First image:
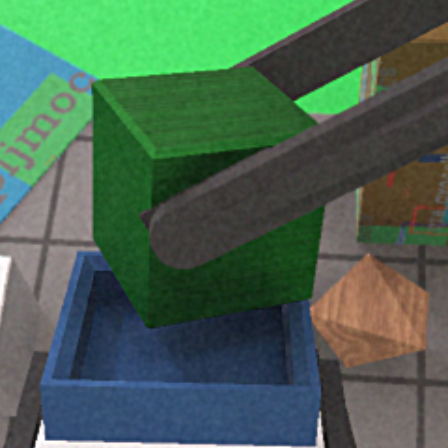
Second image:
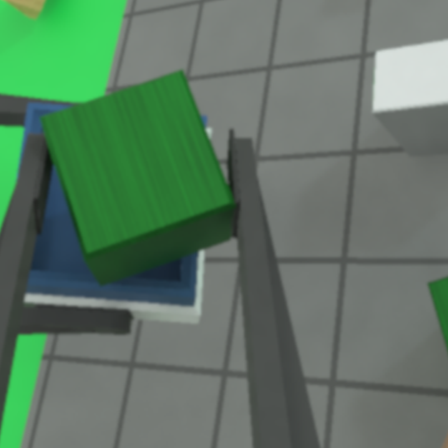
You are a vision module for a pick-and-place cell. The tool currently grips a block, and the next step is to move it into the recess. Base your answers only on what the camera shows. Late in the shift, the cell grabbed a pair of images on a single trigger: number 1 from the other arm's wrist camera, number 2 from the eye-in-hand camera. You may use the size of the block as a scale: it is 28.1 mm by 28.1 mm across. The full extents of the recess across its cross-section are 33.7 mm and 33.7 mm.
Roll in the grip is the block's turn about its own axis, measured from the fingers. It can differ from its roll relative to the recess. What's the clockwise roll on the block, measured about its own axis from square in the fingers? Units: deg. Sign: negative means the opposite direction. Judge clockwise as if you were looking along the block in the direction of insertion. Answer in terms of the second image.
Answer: -20

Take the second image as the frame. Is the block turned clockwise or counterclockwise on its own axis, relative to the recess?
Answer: Counterclockwise

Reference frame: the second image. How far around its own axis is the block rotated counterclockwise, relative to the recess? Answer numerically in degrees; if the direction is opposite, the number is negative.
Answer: 24

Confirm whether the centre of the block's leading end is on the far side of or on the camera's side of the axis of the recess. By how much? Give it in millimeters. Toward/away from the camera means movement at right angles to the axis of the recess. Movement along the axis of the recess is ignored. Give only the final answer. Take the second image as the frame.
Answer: Camera's side, 3.2 mm

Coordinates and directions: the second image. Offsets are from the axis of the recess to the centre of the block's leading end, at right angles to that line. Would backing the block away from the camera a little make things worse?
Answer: No

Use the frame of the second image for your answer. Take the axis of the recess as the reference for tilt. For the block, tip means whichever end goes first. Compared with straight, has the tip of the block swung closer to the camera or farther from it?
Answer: farther

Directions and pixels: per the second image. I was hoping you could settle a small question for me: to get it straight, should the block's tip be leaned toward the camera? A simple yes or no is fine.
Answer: Yes
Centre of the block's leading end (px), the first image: (198, 271)
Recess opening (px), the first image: (186, 313)
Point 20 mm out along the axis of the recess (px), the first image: (187, 201)
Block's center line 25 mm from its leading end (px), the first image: (207, 133)
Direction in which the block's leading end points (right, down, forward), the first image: [-0.08, 0.83, 0.55]
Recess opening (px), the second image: (108, 195)
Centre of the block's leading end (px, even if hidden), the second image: (144, 201)
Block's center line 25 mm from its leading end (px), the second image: (136, 167)
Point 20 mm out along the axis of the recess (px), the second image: (103, 165)
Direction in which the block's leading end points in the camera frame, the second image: [0.02, 0.38, 0.93]
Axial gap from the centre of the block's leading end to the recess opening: 3.3 mm
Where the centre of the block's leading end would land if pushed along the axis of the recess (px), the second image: (144, 205)
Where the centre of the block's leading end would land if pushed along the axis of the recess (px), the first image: (198, 288)
